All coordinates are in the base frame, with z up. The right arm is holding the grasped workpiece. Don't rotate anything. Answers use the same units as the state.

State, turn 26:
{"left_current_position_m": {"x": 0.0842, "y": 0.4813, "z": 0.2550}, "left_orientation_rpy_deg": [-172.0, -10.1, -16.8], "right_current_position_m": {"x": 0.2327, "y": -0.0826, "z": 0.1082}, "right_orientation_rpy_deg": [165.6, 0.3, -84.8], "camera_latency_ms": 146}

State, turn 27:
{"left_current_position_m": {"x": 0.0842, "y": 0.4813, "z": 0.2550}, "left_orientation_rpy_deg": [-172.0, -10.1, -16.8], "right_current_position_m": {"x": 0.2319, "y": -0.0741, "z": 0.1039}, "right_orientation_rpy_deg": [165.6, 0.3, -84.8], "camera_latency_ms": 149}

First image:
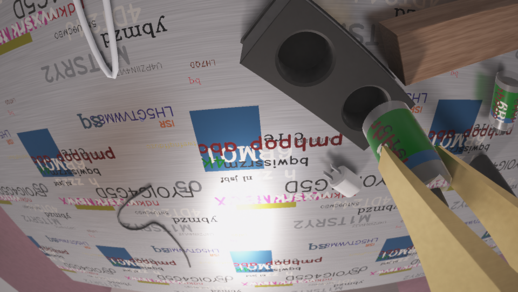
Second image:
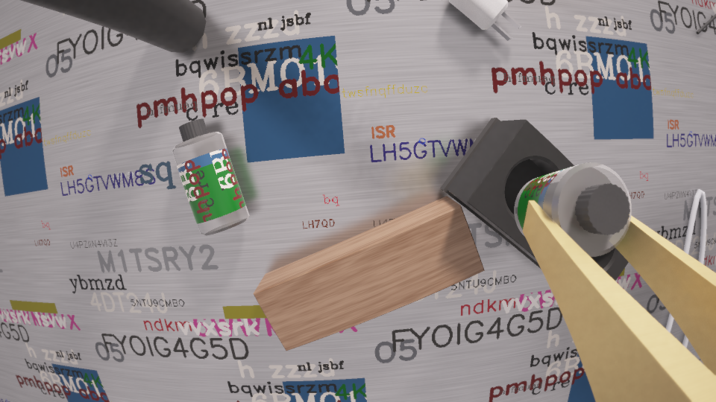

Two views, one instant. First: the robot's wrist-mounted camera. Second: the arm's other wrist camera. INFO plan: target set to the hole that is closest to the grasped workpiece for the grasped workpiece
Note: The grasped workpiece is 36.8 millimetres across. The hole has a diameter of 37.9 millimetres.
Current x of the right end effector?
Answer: 0.2319 m
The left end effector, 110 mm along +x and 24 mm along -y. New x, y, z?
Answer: {"x": 0.1942, "y": 0.4573, "z": 0.2550}
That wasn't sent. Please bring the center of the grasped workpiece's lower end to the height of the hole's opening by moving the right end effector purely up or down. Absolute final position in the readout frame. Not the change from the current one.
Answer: {"x": 0.2319, "y": -0.0741, "z": 0.0804}
